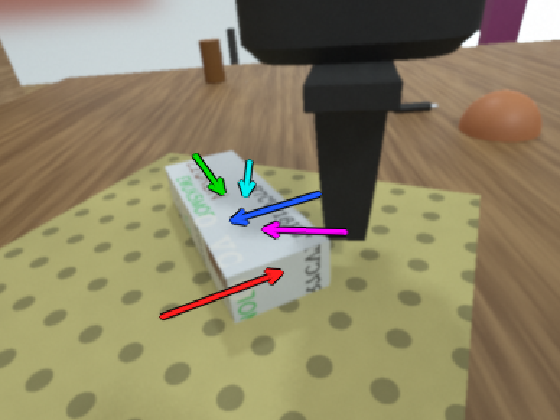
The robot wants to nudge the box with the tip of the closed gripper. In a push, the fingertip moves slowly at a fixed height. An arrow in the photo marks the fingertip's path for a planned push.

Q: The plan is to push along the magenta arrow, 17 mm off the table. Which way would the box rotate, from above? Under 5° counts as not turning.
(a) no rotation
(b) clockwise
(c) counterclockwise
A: b
